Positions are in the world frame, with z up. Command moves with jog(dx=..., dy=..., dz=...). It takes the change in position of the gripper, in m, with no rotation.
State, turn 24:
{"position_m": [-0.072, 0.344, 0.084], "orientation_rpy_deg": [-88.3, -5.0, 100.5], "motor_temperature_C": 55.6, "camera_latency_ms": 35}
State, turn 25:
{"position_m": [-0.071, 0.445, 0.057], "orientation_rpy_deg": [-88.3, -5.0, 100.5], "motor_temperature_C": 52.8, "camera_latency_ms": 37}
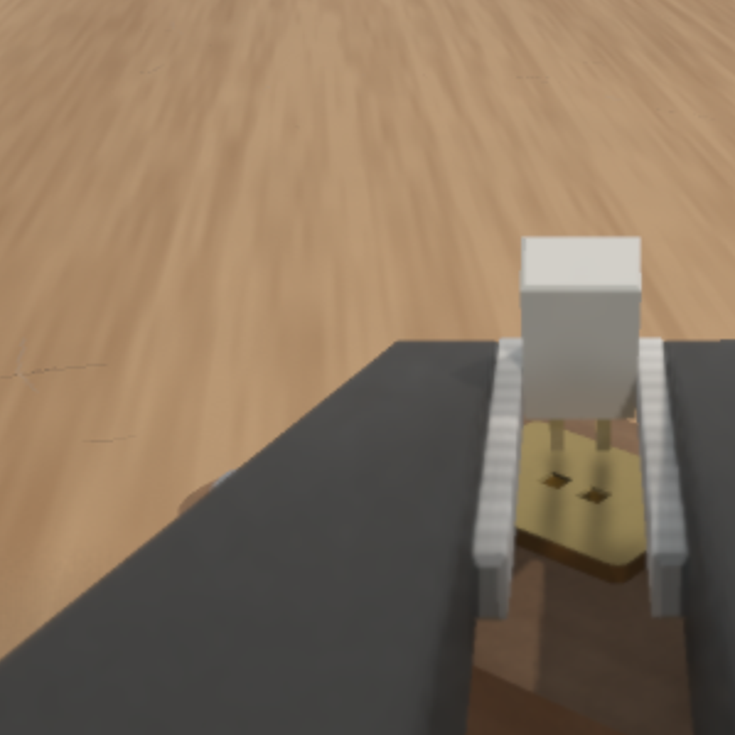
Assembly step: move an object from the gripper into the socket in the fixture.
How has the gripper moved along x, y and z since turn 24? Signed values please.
[0.001, 0.101, -0.027]
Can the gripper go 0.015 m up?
jog(dx=0.000, dy=0.000, dz=0.015)
